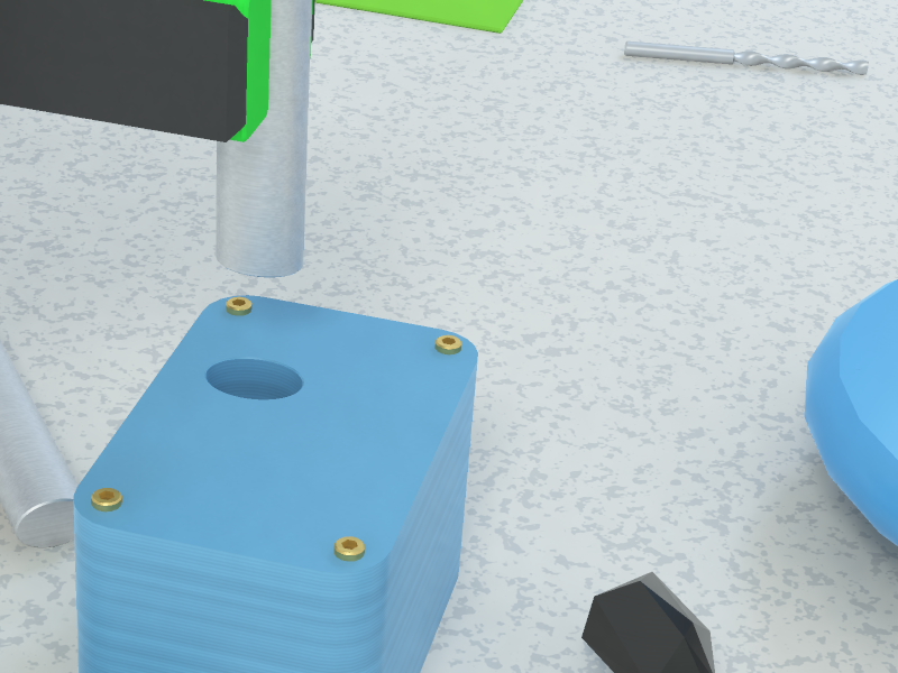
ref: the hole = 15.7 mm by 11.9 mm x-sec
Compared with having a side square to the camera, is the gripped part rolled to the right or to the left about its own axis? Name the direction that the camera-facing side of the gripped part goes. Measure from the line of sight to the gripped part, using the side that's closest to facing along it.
Left
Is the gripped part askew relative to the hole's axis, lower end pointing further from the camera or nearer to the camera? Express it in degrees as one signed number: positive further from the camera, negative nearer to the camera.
0
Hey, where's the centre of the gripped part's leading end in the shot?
[259, 261]
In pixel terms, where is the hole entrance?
[254, 377]
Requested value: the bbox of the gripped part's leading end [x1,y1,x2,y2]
[215, 245, 303, 278]
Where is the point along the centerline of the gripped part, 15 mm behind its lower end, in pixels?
[261, 174]
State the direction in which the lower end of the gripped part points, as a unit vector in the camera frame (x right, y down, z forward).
[-0.06, 0.86, 0.51]
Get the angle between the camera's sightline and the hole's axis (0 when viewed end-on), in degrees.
58 deg
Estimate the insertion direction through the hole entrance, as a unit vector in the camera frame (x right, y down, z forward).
[-0.07, 0.86, 0.51]
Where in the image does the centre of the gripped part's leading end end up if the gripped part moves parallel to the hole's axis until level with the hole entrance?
[256, 378]
